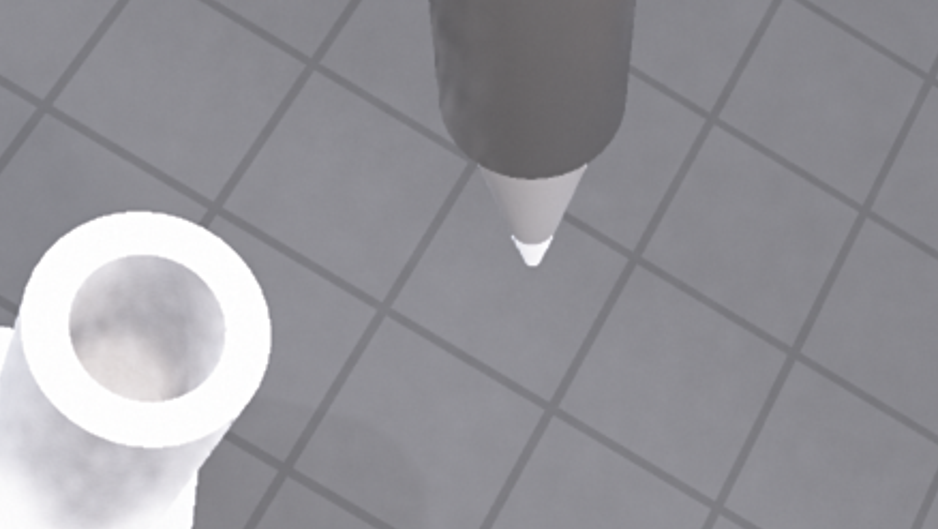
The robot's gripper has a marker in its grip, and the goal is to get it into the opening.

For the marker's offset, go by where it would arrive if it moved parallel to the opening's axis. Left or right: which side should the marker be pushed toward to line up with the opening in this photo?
left
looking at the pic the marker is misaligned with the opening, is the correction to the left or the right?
to the left
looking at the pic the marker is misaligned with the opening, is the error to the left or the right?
to the right
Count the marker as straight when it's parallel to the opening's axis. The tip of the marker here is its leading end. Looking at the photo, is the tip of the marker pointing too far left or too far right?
It's pointing too far right.
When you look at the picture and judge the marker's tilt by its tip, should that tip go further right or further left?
The tip should go further left.
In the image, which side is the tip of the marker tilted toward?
Right
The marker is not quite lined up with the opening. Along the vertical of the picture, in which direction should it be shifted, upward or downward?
Upward
